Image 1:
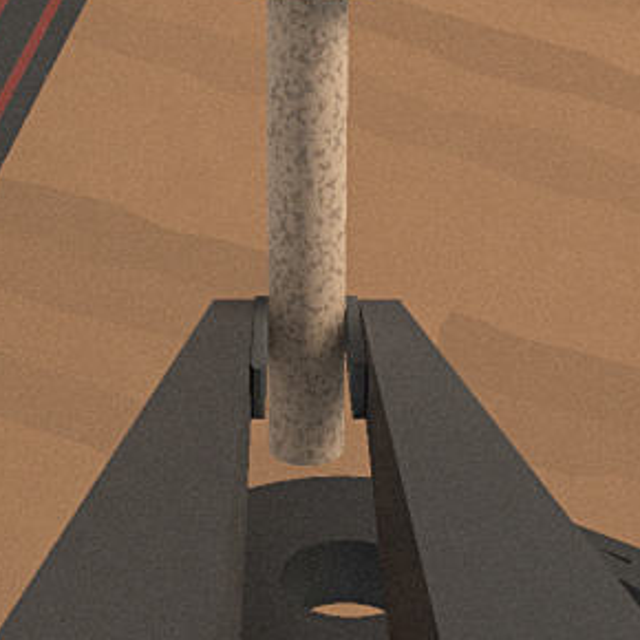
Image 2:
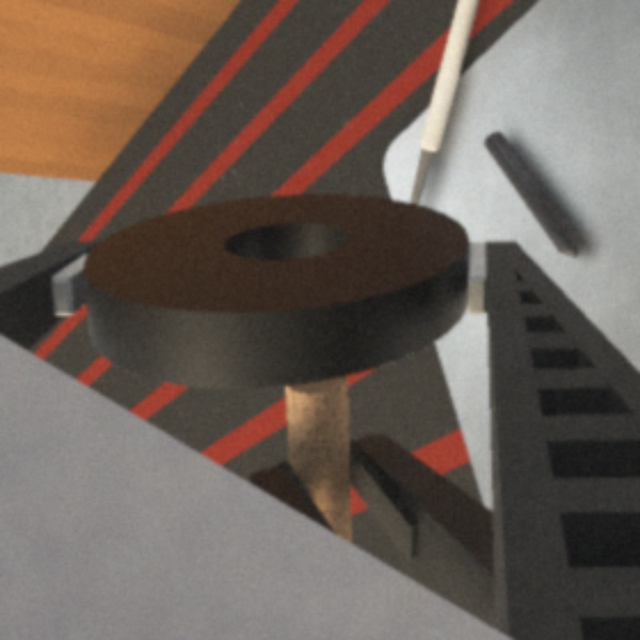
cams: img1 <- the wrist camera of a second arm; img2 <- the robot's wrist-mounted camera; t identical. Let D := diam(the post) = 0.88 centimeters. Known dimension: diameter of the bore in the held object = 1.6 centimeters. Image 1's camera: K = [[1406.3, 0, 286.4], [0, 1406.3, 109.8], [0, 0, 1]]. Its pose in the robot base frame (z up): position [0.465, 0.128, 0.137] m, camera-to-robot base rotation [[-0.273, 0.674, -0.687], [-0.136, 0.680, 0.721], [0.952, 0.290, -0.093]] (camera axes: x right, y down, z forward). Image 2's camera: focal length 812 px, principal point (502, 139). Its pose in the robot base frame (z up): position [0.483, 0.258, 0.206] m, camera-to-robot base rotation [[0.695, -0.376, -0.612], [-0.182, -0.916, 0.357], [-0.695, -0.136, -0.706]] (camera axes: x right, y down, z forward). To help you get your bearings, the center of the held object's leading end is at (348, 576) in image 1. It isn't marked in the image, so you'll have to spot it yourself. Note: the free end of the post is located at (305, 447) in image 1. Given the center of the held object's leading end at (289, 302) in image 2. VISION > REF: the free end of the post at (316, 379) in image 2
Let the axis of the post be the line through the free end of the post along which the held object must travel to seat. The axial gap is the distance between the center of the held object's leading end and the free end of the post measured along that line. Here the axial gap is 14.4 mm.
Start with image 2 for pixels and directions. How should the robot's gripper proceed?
Shift the held object 3 mm right and 5 mm away from the camera. Then guide it straight on.
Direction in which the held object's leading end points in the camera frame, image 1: [0.00, -0.97, -0.24]
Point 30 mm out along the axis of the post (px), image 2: (309, 179)
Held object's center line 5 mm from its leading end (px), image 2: (288, 267)
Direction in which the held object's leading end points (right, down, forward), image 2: [-0.01, 0.98, 0.19]
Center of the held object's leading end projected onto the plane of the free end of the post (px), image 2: (293, 399)
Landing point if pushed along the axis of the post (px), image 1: (349, 464)
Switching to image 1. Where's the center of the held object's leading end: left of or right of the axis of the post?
Right
